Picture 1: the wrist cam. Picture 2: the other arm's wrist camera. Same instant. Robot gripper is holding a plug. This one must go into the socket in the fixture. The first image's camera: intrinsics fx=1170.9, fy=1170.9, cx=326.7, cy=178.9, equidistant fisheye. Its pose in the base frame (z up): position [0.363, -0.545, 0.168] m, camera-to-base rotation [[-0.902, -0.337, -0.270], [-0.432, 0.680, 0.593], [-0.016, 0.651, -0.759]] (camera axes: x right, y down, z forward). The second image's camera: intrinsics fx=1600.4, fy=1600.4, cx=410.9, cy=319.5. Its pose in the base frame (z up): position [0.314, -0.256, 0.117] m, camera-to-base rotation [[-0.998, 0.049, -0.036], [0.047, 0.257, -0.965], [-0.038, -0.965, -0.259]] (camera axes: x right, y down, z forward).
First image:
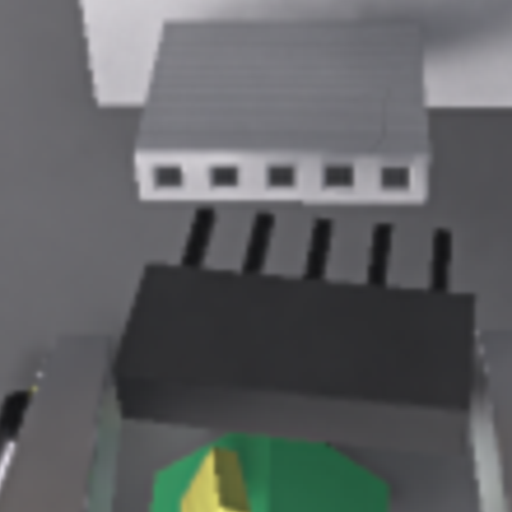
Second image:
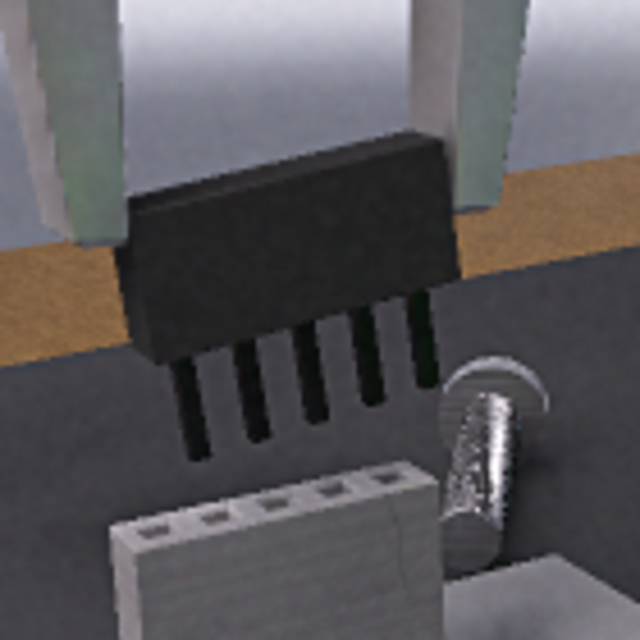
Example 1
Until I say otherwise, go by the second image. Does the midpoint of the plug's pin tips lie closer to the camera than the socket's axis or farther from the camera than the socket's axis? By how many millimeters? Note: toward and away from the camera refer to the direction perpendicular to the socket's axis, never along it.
farther, 2.5 mm

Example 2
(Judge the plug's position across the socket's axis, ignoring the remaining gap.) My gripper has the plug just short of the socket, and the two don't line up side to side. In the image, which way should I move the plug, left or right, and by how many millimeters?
Left, 5.5 mm

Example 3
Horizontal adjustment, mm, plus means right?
-5.5 mm

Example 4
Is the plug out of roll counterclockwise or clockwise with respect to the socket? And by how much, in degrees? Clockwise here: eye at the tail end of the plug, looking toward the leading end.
clockwise, 1.1 deg

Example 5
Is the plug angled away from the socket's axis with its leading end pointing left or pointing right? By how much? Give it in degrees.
right, 5.5 deg

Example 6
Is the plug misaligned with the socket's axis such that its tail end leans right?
no

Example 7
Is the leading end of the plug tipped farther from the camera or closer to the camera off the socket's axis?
farther
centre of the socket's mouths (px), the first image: [282, 178]
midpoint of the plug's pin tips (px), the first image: [323, 224]
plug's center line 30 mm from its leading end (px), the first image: [291, 399]
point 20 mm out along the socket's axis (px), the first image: [275, 280]
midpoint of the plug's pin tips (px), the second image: [317, 420]
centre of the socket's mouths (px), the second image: [278, 501]
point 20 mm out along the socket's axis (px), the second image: [269, 348]
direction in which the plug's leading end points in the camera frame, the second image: [0.13, 0.94, 0.31]
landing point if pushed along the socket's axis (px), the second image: [321, 491]
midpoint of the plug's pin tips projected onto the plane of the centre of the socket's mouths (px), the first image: [325, 178]

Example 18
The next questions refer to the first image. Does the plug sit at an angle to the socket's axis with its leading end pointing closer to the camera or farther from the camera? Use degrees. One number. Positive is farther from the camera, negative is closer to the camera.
-0.8
